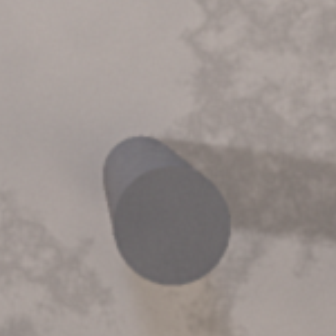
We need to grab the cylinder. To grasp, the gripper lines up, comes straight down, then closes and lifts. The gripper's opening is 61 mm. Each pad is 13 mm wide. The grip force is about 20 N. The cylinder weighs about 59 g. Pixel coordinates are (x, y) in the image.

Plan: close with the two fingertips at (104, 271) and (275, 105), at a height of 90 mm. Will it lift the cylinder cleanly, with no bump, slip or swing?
Yes
